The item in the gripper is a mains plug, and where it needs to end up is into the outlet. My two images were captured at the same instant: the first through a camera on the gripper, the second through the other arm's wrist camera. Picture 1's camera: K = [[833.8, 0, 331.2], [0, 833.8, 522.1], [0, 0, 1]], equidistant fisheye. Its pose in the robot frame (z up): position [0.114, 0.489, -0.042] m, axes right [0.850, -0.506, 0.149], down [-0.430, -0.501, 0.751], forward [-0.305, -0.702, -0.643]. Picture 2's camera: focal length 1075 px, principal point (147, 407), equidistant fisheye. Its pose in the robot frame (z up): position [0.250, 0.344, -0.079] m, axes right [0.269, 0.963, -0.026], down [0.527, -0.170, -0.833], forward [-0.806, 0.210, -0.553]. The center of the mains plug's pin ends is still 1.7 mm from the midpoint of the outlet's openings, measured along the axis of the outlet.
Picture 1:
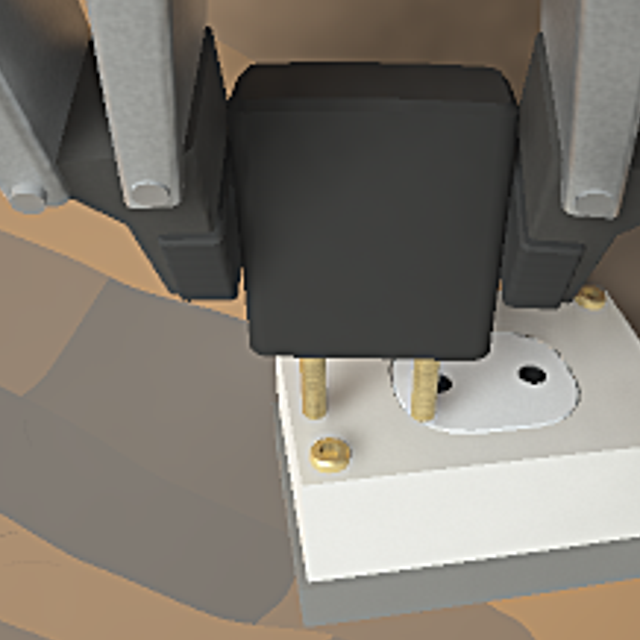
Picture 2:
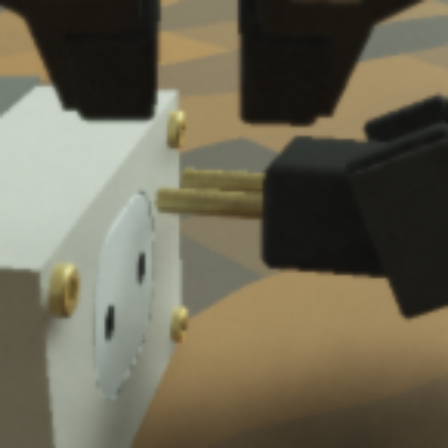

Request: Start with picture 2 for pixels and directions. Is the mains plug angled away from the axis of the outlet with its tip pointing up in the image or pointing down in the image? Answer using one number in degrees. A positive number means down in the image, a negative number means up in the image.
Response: 0.9

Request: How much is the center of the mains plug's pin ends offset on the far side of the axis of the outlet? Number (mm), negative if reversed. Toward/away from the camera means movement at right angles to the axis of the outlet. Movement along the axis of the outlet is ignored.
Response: 18.2

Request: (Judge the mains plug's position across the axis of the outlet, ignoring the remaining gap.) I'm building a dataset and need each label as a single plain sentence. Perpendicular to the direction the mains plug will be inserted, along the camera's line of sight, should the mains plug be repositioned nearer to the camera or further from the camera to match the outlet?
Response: It should be repositioned nearer to the camera.

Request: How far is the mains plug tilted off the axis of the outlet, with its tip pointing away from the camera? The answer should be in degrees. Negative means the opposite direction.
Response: 0.2

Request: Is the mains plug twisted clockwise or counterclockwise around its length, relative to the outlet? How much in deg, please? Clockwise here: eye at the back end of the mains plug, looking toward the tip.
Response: 11.2° clockwise
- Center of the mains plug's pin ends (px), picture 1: (368, 414)
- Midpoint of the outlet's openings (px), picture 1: (485, 378)
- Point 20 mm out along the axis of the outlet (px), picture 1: (497, 291)
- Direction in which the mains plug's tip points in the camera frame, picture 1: [0.02, 0.64, 0.77]
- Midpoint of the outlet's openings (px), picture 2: (126, 294)
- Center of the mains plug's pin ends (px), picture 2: (170, 189)
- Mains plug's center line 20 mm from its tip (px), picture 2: (285, 197)
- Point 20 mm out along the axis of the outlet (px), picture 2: (251, 306)
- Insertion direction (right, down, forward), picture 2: [-0.97, -0.12, 0.22]
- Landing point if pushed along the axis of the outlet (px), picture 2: (161, 189)
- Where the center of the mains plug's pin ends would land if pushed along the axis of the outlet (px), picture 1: (368, 421)
